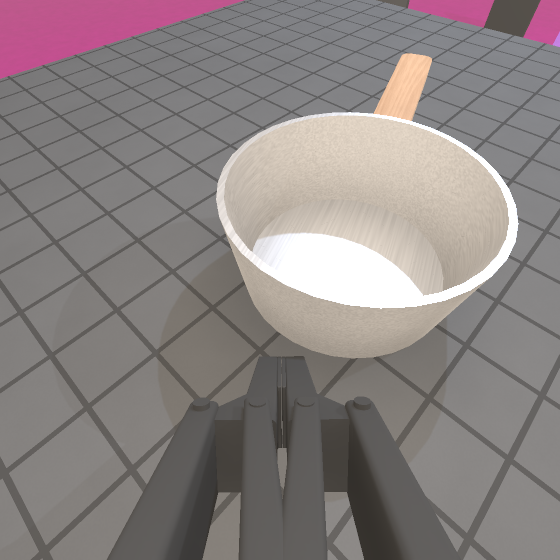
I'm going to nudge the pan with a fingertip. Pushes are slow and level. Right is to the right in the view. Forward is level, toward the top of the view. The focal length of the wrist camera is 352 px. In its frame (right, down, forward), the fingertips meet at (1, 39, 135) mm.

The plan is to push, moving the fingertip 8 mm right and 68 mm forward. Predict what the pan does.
It slides, and turns clockwise by about 15° (seen from above).

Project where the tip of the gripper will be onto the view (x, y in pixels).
(296, 250)

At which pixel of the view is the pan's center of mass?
(352, 232)

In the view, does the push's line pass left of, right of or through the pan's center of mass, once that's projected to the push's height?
Left of it

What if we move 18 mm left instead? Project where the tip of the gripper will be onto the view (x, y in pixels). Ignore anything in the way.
(235, 382)

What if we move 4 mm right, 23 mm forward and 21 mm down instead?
(289, 351)

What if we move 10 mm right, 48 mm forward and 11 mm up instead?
(303, 266)

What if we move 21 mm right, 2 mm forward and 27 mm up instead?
(346, 345)
